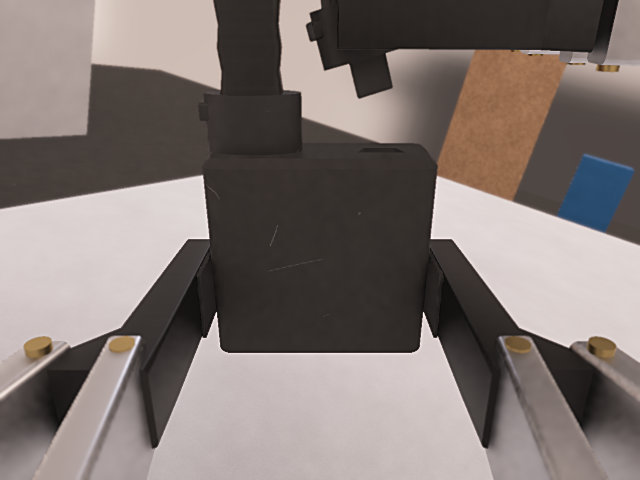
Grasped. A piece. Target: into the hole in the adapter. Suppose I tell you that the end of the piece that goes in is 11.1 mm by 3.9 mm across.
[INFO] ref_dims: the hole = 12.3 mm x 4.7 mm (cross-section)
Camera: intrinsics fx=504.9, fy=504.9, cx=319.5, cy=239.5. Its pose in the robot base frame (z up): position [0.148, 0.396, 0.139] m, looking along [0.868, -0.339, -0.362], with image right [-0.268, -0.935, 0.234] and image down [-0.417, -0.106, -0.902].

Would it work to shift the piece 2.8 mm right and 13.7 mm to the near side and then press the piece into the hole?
Not yet. Tilt the piece's rear end 16 deg right and 4 deg to the near side, pivoting on its tip. Turn it 24 deg clockwise, as seen from its rear end. Then make that move, and guide it straight in.
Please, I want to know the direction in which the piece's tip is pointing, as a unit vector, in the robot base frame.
[-0.18, -0.45, -0.88]
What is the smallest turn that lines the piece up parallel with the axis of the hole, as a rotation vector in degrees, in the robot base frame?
[13, -9, 2]
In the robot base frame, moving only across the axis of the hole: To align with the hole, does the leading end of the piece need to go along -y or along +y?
+y
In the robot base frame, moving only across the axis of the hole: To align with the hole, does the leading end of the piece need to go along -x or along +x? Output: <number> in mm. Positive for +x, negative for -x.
-13.7
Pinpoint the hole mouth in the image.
(380,150)
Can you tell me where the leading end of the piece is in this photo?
(372,94)
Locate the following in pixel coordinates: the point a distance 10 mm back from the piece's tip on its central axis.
(363,56)
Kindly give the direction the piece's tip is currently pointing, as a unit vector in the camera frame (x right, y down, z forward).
[0.26, 0.91, 0.32]
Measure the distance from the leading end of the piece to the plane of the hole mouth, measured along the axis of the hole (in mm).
11.8 mm
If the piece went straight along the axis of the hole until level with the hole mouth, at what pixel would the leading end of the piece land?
(370,137)
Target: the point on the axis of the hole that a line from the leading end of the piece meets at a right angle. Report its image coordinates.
(382,103)
